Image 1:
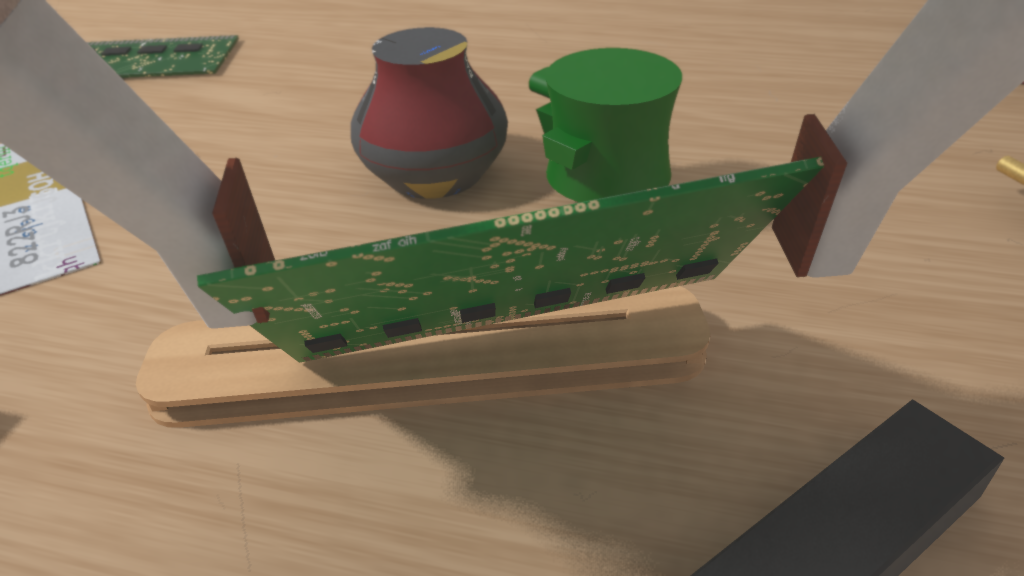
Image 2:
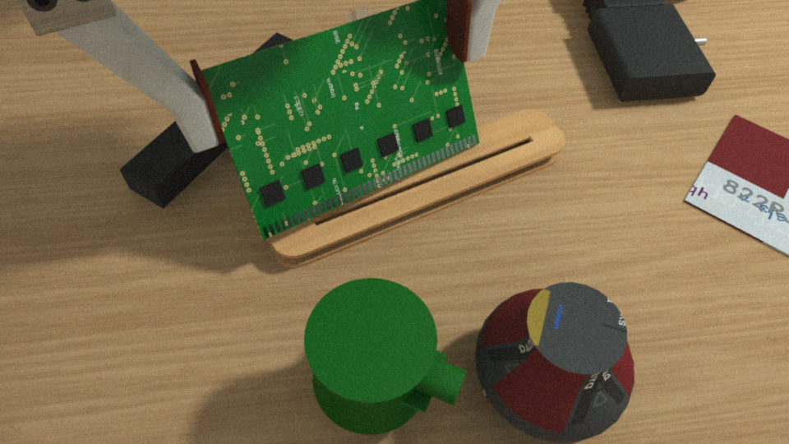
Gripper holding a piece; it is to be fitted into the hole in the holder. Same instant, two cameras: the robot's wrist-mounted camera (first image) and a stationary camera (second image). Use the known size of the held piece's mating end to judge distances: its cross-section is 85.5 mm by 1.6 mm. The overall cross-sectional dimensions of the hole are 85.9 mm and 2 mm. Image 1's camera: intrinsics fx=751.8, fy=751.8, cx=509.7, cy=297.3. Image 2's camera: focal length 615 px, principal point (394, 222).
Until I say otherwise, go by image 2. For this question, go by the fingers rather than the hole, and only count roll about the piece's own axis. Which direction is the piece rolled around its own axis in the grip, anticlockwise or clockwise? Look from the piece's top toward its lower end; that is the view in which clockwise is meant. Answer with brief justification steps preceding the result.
Across its lower end, its midline runs from (268, 237) to (473, 144)
Square in the fingers, that would run from (264, 232) to (481, 147)
So it's rolled about 7° anticlockwise
=> Anticlockwise
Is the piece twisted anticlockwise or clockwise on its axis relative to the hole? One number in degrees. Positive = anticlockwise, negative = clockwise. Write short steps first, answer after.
Across its lower end, its midline runs from (268, 237) to (473, 144)
Matched to the hole, that would run from (264, 232) to (481, 147)
So it's rolled about 7° anticlockwise
=> 7
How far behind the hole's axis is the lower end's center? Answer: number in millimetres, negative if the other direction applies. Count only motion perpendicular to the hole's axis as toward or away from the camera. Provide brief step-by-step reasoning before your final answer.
Image 2: lower end at (378, 187), hole at (428, 178)
Image 1: lower end at (510, 316), hole at (420, 331)
Let g be the gap along the axis, d the offset away from image 2's camera, and s the offset to the right in image 2
s ≈ -16.8 mm
In image 2 it looks -5.2 mm out along the axis: 0.62 g + 0.78 d + 0.05 s = -5.2
In image 1 it looks 0.1 mm out along the axis: 0.74 g - 0.53 d + 0.41 s = 0.1
Solving: g = 3.5 mm, d = -8.3 mm
=> -8.3
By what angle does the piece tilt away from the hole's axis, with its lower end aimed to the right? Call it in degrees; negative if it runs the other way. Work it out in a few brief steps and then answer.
Lower end at (378, 187)
50 mm back along its center line: (338, 38)
If it were straight, that would be at (381, 75)
The difference has a component of 52.2 px to the left
At about 3.48 px/mm, that's 52.2 / 3.48 = 15.0 mm
Its top leans asin(15.0 / 50) = 17° that way, so its lower end points to the right
=> 17
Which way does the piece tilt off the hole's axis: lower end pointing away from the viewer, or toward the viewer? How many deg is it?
Toward, 30°
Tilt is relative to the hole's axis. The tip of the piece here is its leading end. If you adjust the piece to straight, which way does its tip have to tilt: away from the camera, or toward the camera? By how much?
Away from the camera, 30 degrees
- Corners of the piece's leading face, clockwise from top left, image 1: (308, 353), (702, 273), (704, 281), (309, 360)
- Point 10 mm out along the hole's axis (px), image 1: (414, 294)
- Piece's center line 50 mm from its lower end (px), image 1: (519, 228)
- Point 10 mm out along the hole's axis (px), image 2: (431, 159)
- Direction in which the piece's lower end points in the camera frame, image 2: [0.24, 0.88, 0.41]
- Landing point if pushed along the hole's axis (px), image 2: (378, 193)
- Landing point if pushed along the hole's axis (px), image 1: (511, 328)
